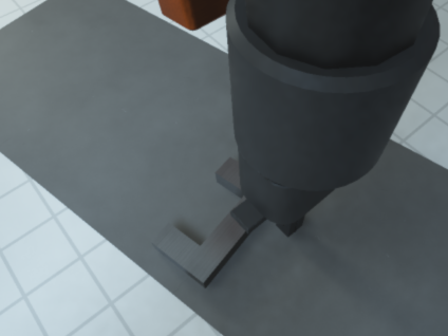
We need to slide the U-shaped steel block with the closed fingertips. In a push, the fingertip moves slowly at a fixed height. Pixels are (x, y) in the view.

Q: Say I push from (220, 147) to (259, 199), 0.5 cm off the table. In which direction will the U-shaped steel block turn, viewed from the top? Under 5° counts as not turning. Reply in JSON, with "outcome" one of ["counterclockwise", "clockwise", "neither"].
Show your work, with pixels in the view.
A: In the view, it goes mostly down.
The center of mass is at (224, 222).
The push's line passes right of the center of mass.
Pushing down, right of the center of mass, turns it clockwise.
Answer: {"outcome": "clockwise"}
